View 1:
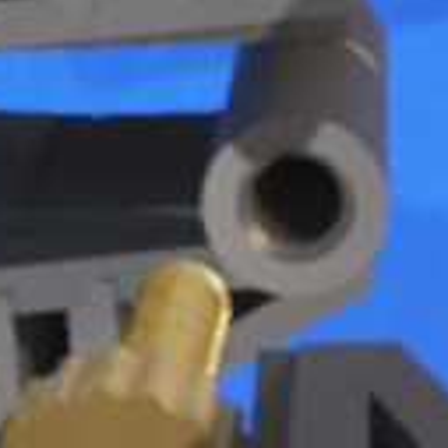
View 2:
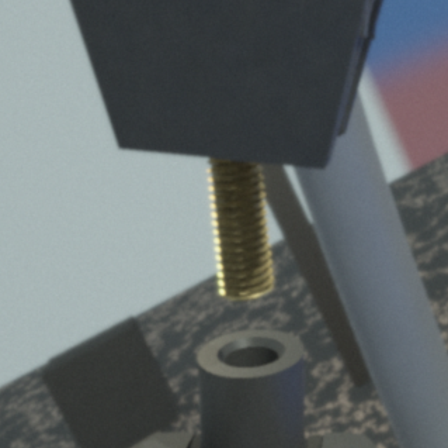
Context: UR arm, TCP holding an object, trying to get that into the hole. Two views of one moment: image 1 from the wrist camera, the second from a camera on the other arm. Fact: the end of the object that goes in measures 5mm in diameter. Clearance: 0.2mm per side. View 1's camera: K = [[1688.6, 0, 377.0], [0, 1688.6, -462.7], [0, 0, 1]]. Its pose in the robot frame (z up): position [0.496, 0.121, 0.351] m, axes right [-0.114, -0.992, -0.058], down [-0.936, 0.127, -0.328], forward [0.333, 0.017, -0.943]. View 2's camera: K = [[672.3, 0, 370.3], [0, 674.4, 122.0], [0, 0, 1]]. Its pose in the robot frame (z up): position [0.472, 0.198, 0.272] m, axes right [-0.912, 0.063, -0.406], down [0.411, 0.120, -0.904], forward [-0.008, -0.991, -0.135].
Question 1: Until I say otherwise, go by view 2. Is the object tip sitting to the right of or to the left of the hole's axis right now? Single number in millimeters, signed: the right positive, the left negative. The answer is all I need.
0
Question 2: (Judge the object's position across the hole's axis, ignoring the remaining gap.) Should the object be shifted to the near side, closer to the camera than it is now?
No
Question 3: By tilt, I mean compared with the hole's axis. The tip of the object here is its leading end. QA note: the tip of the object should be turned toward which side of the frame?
Left
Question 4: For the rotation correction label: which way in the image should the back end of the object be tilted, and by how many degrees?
Right, 4°
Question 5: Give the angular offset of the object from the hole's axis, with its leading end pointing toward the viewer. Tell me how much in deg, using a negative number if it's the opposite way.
0
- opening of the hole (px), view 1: [295, 206]
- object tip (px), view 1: [182, 304]
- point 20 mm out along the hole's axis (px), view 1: [271, 414]
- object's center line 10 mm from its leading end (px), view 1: [151, 404]
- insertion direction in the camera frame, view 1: [0.01, -0.08, 1.00]
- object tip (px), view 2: [247, 291]
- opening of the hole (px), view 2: [251, 351]
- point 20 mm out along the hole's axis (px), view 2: [247, 158]
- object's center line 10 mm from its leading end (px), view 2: [237, 185]
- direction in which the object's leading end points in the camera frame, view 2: [0.07, 0.99, 0.14]
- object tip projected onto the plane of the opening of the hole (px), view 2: [249, 378]
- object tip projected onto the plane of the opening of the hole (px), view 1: [200, 225]
